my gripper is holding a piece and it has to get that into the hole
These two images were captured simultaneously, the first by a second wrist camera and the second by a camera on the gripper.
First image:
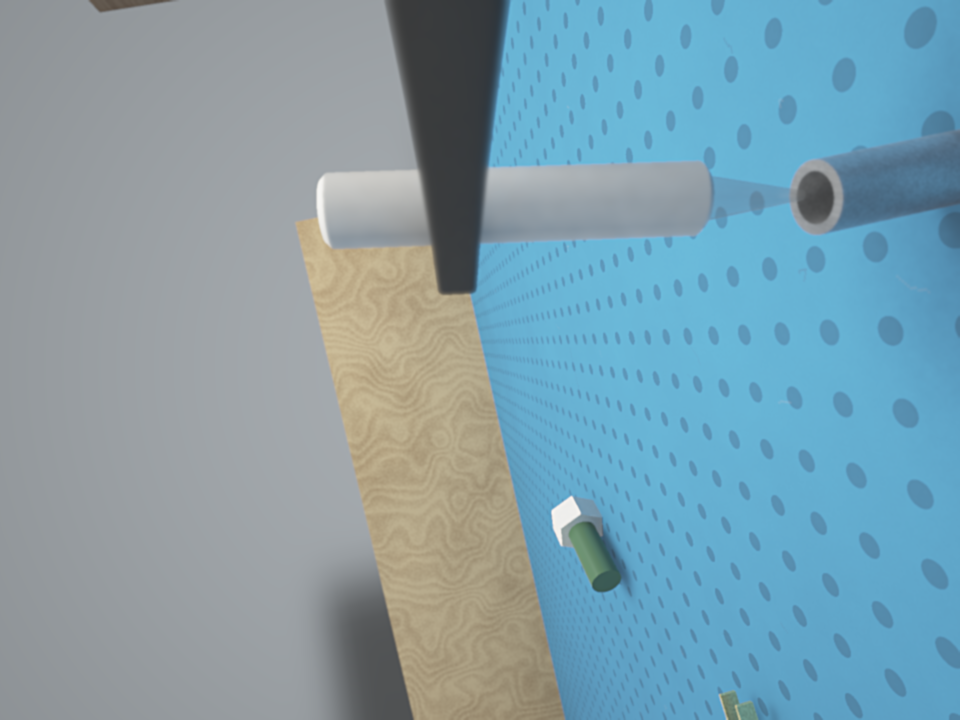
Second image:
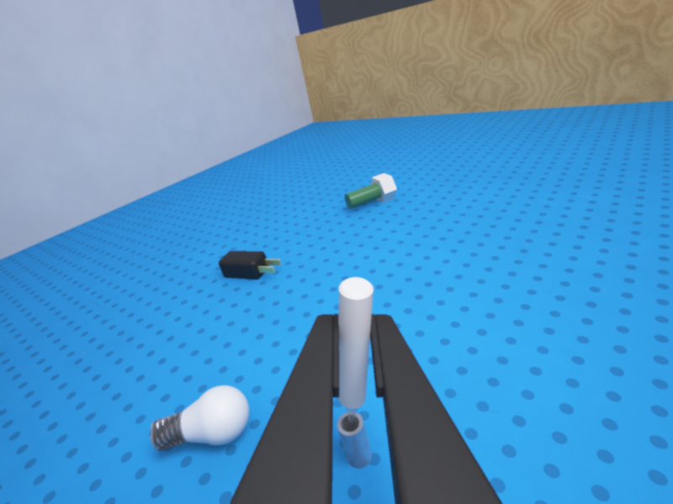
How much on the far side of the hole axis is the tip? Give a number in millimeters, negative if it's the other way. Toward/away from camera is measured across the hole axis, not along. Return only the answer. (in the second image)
-1
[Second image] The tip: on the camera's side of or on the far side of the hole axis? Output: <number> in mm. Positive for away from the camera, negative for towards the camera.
-1
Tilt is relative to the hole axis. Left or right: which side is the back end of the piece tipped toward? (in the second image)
Right
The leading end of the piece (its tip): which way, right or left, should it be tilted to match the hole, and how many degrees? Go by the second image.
Right, 10°
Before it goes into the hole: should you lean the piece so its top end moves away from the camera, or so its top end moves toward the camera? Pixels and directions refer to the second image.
away
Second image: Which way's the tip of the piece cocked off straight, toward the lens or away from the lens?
Away
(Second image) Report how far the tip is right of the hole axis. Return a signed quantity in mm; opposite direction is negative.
+1
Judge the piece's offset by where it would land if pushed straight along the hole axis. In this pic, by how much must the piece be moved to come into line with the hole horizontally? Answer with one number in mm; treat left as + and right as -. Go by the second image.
+1 mm
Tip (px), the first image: (802, 195)
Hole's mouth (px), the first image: (814, 197)
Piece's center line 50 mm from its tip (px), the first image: (507, 205)
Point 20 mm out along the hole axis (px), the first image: (704, 221)
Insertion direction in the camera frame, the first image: [0.97, -0.22, 0.10]
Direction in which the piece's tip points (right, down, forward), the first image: [1.00, -0.04, 0.03]
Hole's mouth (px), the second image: (350, 423)
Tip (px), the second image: (351, 421)
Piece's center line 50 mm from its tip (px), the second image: (353, 346)
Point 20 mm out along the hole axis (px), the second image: (342, 395)
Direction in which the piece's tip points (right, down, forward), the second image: [0.00, 0.84, 0.54]
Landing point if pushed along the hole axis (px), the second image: (351, 423)
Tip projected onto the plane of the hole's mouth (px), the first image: (812, 193)
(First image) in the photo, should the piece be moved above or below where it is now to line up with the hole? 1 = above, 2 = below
2
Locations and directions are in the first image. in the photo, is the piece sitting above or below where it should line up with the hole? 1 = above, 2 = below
1
